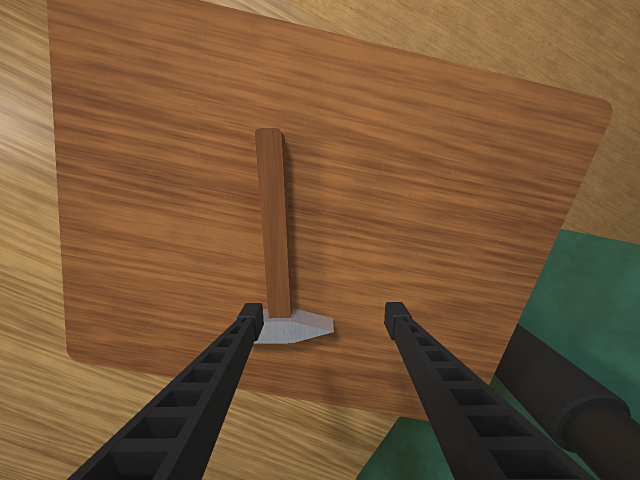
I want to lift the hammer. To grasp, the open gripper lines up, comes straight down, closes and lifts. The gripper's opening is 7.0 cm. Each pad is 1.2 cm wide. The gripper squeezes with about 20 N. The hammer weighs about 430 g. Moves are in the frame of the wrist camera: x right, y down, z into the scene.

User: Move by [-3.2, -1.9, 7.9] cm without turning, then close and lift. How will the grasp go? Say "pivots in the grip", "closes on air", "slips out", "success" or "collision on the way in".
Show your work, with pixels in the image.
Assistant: Open fingertips: [248, 266] and [325, 265]
Their height above the table: 3.4 cm
Way in: clear.
Between the pads: nothing. They close 1.5 cm short of it.
Answer: closes on air
